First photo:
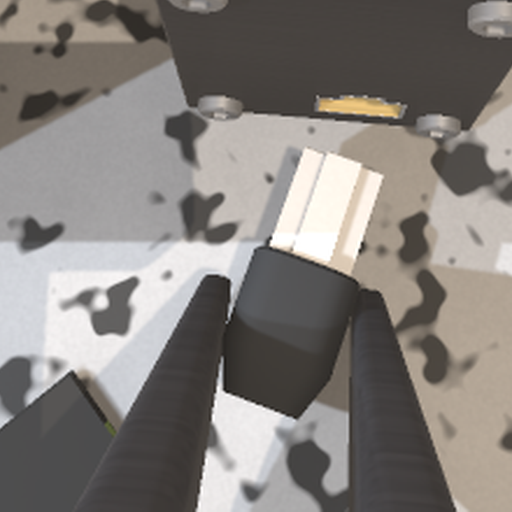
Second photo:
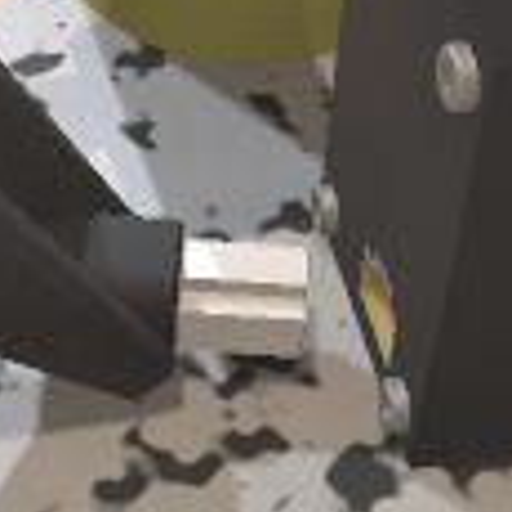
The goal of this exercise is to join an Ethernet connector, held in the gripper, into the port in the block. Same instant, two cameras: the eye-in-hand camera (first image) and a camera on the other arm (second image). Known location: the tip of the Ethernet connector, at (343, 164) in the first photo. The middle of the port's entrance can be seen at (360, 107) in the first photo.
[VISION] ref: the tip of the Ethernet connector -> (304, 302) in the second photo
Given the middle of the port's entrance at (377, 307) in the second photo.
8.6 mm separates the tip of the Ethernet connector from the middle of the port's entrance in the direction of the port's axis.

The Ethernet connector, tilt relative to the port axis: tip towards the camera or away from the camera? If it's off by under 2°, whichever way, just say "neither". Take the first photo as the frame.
neither

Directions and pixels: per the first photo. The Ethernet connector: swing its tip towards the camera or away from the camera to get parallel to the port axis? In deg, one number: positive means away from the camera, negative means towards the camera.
-1

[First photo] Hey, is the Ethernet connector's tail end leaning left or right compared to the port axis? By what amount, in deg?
Left, 15°

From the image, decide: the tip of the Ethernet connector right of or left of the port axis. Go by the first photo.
Left

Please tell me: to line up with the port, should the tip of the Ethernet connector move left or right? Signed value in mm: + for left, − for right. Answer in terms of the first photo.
-1.9

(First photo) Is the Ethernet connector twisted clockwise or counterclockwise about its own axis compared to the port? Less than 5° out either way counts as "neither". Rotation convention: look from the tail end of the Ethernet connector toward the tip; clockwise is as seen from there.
neither
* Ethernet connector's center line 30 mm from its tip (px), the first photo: (270, 375)
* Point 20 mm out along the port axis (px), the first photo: (350, 247)
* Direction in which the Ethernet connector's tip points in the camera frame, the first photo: [0.33, -0.87, 0.36]
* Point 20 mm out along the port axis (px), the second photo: (214, 328)
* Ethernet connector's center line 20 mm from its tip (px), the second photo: (136, 290)
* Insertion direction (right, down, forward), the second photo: [0.99, -0.11, 0.12]
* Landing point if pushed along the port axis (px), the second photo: (373, 293)
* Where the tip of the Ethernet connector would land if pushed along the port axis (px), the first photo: (347, 105)

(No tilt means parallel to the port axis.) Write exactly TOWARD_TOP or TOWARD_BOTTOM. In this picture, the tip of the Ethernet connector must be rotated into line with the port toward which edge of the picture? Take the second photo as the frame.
TOWARD_TOP
